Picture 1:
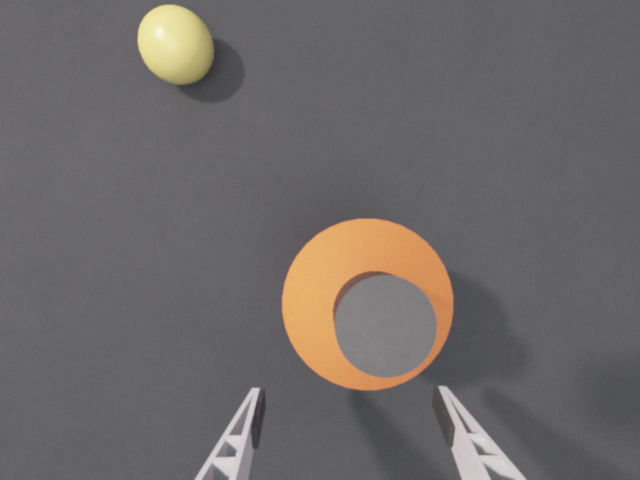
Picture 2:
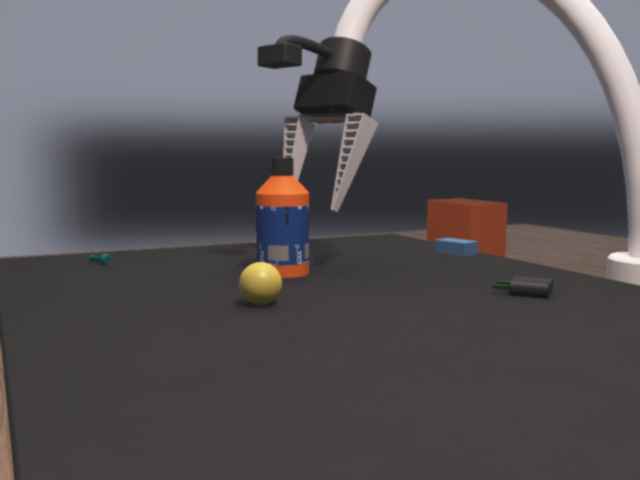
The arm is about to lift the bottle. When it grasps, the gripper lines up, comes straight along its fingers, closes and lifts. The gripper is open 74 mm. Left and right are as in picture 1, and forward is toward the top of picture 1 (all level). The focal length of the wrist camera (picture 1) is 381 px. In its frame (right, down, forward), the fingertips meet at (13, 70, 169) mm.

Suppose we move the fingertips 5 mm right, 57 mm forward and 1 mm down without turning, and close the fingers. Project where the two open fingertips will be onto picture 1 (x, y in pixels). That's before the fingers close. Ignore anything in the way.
(276, 269) and (440, 267)

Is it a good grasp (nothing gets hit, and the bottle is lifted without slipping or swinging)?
Yes
